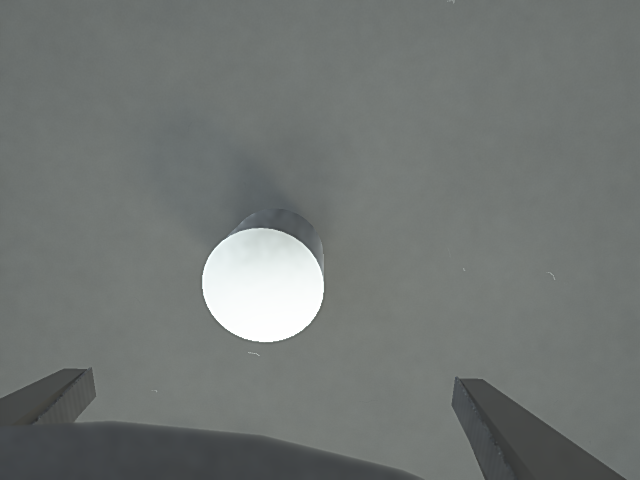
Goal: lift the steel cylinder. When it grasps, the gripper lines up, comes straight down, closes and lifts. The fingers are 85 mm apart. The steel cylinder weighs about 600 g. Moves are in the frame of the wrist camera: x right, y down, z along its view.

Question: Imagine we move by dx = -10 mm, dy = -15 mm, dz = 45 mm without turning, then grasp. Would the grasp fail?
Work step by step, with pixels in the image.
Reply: Open fingertips: (142, 292) and (379, 298)
Their height above the table: 55 mm
Way in: clear.
Between the pads: nothing. They close 12 mm short of it.
Answer: Yes

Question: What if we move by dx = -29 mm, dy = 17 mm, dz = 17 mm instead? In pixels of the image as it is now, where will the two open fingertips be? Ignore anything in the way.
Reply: (31, 416) and (330, 423)

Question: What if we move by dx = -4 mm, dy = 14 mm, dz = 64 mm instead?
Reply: (180, 357) and (387, 362)

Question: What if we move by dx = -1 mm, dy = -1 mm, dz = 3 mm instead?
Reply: (96, 374) and (444, 383)

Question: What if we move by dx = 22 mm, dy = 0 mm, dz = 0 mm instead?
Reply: (189, 381) and (547, 390)

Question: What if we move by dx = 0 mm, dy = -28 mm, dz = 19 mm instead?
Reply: (135, 261) and (429, 268)

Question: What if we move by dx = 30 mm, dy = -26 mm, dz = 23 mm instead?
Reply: (240, 264) and (524, 271)
